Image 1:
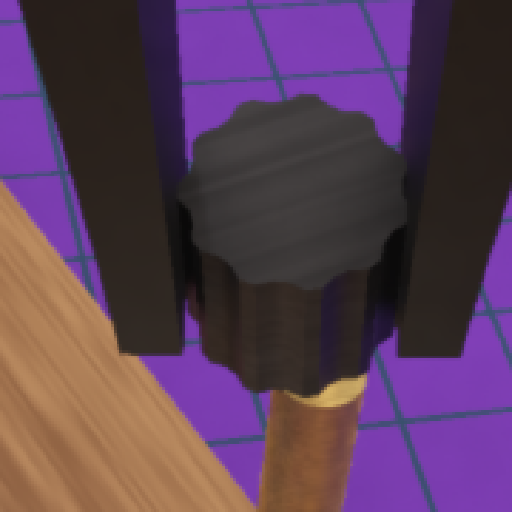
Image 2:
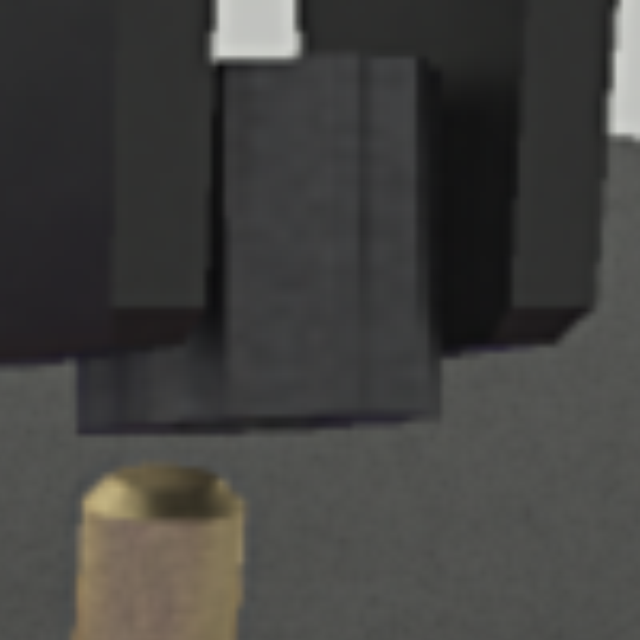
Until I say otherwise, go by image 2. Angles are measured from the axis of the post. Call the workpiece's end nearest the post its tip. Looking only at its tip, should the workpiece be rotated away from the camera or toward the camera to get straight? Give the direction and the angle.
Away from the camera, 15.3°
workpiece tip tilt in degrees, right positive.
4.4
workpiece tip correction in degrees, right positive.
-4.4
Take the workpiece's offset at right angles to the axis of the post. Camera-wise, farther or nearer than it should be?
Nearer
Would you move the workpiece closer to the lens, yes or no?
No
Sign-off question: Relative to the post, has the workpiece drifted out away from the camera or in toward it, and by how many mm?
In toward the camera, 1.2 mm
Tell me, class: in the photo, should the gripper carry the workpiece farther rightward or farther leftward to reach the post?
It should carry it farther leftward.
